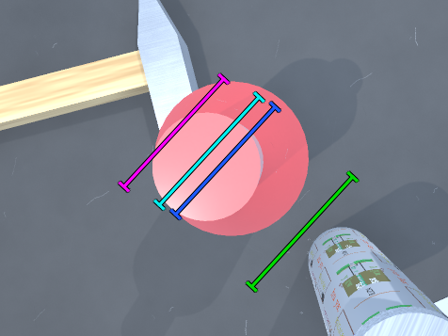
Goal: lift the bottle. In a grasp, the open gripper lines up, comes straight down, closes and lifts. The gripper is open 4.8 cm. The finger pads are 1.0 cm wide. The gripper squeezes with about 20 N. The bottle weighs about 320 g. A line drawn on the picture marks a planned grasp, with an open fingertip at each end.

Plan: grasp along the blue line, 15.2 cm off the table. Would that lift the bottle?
Yes.
